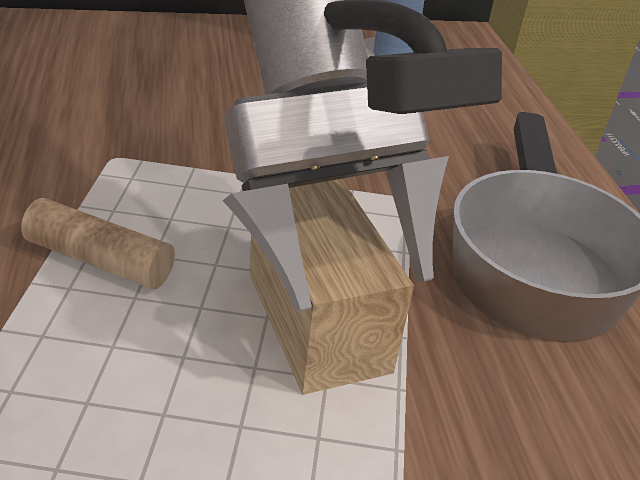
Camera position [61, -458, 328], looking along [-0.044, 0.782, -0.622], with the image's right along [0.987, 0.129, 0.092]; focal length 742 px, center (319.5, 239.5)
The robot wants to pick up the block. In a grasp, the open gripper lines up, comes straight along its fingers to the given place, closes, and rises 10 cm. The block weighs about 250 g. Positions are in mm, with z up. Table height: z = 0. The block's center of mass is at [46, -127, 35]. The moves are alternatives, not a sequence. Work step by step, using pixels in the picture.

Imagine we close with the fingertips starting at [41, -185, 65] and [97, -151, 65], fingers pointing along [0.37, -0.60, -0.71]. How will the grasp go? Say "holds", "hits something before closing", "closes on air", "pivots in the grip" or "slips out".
Open fingertips: [303, 307] and [415, 280]
Their height above the table: 65 mm
Way in: clear.
The fingers overlap it by 11 mm from their tips.
Width at the pads: 57 mm
Once gripped, the pads press on it head-on.
Weight: about 250 g
Center of mass: [322, 279]
The pads can hold that.
Answer: holds

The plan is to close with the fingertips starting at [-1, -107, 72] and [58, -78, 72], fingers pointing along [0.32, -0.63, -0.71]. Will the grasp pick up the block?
Open fingertips: [252, 198] and [356, 185]
Their height above the table: 72 mm
Way in: clear.
The fingers overlap it by 2 mm from their tips.
They meet a corner or a slope.
That's too steep for friction to hold.
Answer: No

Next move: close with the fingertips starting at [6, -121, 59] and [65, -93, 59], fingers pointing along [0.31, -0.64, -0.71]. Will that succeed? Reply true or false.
Open fingertips: [259, 231] and [364, 217]
Their height above the table: 59 mm
Way in: clear.
The fingers overlap it by 20 mm from their tips.
Width at the pads: 57 mm
Once gripped, the pads press on it head-on.
Weight: about 250 g
Center of mass: [322, 279]
The pads can hold that.
Answer: true
